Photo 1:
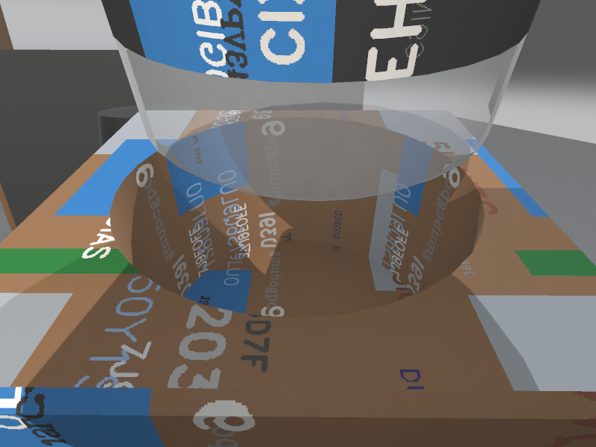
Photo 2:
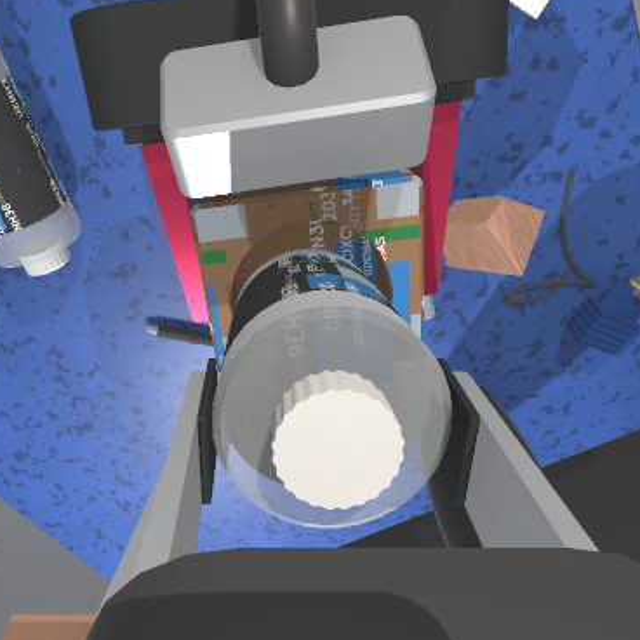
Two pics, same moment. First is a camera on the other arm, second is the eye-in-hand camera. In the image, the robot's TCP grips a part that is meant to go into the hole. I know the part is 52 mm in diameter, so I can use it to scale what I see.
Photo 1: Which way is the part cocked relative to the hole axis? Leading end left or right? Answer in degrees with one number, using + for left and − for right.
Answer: 0

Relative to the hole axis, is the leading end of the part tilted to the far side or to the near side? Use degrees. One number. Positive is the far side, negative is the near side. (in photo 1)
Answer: 7

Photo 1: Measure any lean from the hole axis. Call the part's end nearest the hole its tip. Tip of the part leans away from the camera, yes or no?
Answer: Yes

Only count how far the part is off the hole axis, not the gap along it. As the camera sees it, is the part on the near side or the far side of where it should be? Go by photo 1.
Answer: the far side

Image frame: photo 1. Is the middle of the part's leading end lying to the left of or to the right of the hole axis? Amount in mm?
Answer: 2.8 mm right
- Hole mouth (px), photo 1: (296, 179)
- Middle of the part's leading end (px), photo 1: (314, 105)
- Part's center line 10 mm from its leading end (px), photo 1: (315, 39)
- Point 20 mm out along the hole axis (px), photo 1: (296, 54)
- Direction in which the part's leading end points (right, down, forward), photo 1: [0.01, 0.72, 0.69]
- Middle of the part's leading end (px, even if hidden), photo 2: (306, 322)
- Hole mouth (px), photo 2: (311, 302)
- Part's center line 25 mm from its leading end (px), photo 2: (311, 340)
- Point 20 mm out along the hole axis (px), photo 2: (315, 321)
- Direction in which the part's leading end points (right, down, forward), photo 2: [0.01, -0.35, 0.94]
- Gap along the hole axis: 11.6 mm
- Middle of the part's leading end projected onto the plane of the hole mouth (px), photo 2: (304, 311)
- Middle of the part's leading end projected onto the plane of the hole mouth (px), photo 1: (312, 169)
